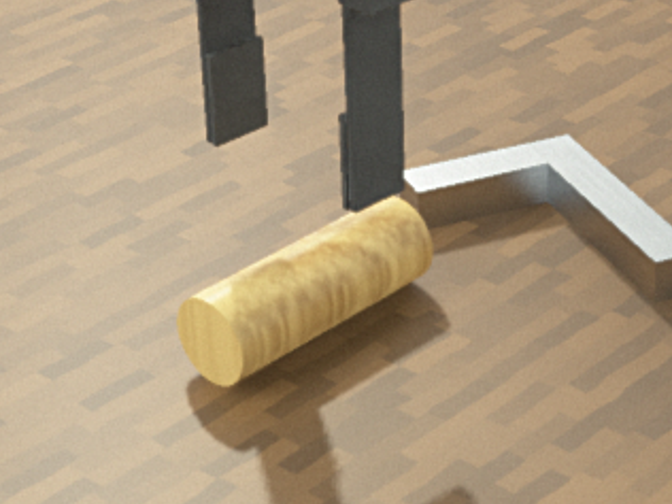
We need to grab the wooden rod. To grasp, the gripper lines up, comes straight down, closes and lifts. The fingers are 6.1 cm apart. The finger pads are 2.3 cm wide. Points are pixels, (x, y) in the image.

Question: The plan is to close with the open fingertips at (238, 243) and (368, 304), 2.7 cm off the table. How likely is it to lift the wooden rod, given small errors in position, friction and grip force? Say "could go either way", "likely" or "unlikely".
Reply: unlikely
